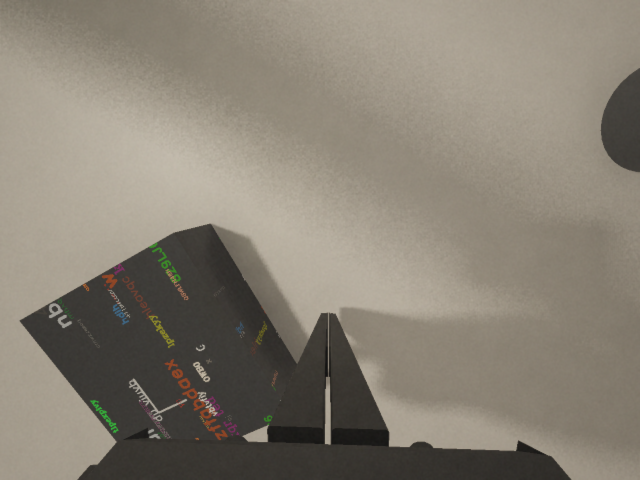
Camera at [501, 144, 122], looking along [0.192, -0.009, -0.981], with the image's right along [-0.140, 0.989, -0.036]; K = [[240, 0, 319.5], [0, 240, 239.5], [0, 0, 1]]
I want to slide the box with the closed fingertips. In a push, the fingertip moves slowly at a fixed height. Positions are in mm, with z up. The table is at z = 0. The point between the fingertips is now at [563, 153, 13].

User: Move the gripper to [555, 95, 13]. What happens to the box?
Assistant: It slides, and turns counterclockwise by about 15° (seen from above).
